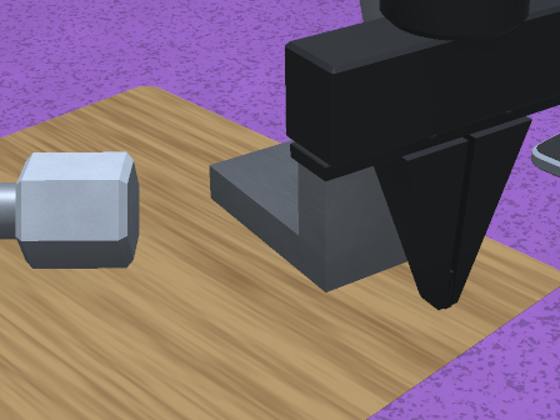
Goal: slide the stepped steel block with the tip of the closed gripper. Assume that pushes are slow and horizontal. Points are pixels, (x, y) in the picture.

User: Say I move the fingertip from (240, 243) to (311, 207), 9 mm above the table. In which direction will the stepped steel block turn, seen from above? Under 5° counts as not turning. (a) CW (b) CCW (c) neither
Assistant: a
